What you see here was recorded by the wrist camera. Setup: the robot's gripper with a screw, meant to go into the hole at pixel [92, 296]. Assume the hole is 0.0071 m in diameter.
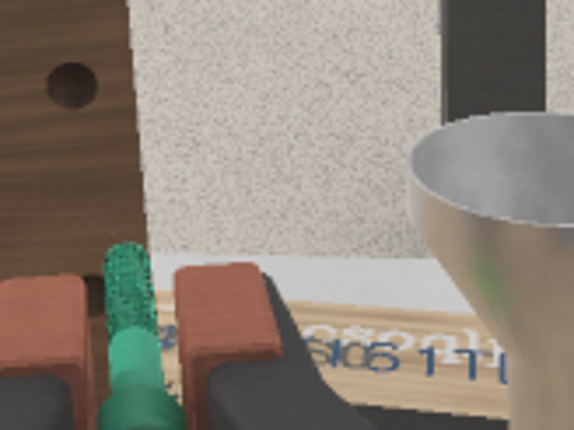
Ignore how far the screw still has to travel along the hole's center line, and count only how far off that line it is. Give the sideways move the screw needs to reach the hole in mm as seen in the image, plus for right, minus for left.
-5.0 mm
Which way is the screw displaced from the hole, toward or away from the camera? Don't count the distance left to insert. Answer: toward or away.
toward
